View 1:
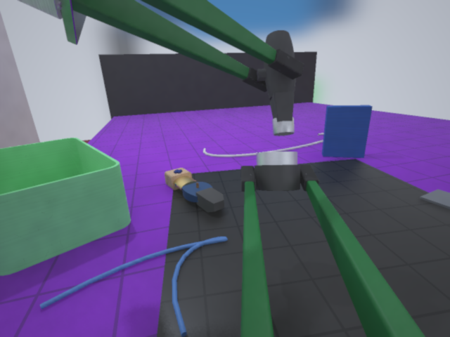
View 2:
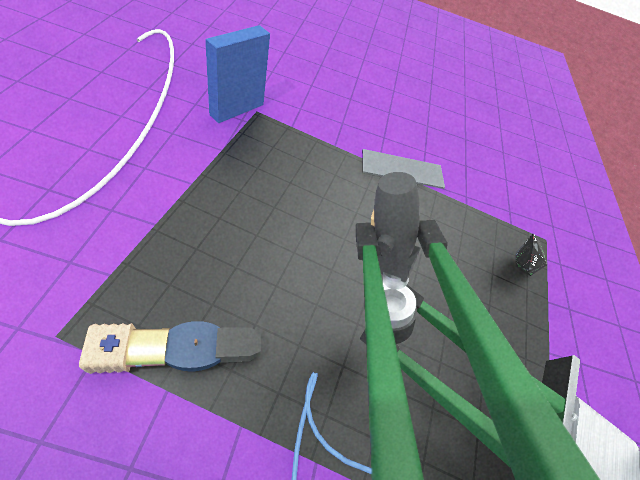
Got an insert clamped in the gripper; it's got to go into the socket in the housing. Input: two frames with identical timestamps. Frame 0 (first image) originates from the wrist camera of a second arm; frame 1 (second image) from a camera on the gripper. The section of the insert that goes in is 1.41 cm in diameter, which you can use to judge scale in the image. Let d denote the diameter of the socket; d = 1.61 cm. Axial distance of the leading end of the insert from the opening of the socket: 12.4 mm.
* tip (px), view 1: x=283, y=134
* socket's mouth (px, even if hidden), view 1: x=276, y=152
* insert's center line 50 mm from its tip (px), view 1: x=279, y=61
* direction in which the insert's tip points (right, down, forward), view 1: [0.05, 1.00, -0.05]
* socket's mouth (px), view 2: x=392, y=300
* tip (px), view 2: x=395, y=279
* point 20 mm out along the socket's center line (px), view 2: x=394, y=278
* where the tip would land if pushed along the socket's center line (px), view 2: x=393, y=293
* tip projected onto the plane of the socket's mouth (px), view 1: x=283, y=152
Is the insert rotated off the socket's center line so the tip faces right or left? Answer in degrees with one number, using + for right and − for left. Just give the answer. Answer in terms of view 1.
3
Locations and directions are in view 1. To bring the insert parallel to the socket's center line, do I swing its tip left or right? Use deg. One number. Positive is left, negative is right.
3
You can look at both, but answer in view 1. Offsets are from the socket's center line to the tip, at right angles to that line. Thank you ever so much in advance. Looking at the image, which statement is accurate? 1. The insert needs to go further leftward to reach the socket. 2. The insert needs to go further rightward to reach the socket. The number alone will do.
1
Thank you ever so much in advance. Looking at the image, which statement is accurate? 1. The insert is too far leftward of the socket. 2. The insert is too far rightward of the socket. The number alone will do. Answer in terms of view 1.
2
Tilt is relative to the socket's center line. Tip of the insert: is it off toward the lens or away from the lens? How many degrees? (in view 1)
Toward the lens, 3°
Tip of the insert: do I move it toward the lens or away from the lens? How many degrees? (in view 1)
Away from the lens, 3°
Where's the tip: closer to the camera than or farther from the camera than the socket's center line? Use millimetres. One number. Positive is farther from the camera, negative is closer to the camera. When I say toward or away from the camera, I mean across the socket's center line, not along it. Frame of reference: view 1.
2.1
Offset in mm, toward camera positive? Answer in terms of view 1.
-2.1 mm
